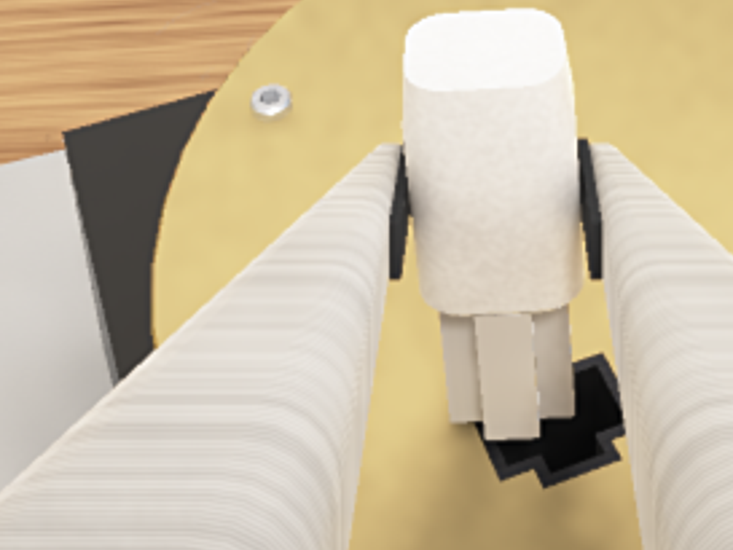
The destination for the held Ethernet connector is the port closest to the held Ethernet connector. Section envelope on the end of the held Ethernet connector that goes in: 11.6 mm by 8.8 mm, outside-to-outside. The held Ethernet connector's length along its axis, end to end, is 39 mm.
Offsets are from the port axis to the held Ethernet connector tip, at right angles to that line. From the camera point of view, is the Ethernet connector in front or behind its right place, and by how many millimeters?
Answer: Behind, 2.1 mm

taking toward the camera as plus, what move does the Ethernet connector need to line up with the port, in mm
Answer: +2.1 mm

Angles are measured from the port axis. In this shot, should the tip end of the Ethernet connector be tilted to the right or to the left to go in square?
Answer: It should be tilted to the left.

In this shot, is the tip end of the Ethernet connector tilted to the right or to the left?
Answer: It's tilted to the right.

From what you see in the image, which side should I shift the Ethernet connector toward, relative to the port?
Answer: The right

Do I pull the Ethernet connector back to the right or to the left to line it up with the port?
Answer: right

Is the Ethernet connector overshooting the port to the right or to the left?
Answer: left

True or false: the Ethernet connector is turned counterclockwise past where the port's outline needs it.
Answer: False

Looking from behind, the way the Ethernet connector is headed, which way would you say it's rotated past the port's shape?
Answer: Clockwise.

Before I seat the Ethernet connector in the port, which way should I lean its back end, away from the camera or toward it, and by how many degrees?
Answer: Toward the camera, by 3.6 degrees.
